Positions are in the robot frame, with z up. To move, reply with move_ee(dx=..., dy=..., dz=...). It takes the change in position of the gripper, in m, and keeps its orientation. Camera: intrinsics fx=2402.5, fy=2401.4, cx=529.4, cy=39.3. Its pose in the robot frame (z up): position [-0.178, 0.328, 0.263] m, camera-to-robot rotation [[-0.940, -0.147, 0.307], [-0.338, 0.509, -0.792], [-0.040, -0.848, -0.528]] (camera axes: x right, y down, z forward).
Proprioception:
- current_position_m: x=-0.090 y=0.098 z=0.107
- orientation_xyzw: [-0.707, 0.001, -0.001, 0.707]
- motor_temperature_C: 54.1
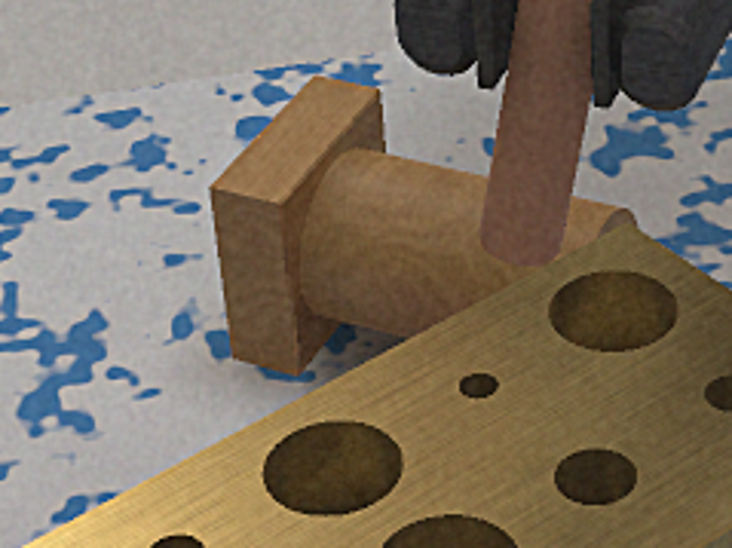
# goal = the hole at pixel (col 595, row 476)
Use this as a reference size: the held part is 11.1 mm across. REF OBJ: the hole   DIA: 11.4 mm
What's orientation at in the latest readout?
[-0.707, 0.001, -0.001, 0.707]

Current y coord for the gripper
0.098

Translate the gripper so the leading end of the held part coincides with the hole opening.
move_ee(dx=-0.012, dy=0.007, dz=-0.033)
